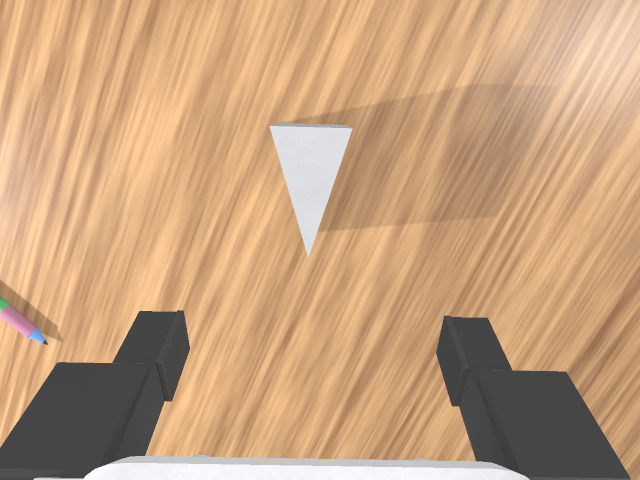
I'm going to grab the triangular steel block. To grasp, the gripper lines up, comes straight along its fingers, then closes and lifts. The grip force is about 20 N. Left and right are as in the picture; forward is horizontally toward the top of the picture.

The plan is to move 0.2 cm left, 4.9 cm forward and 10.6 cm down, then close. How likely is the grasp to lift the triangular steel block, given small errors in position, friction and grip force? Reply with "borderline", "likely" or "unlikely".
likely

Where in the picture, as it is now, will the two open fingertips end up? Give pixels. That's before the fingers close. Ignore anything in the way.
(236, 132) and (385, 135)

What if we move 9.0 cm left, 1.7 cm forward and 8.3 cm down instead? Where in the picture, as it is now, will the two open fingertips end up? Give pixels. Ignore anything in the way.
(34, 207) and (193, 210)

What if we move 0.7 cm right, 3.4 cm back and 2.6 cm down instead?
(236, 380) and (434, 384)

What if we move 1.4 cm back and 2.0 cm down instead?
(208, 339) and (422, 343)

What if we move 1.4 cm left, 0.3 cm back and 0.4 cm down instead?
(143, 333) and (387, 338)

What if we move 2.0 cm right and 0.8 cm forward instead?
(256, 303) and (512, 308)

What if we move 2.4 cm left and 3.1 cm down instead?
(142, 287) and (347, 292)

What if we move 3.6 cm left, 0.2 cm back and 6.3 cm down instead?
(143, 261) and (314, 265)

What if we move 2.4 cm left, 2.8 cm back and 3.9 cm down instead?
(160, 347) and (346, 350)
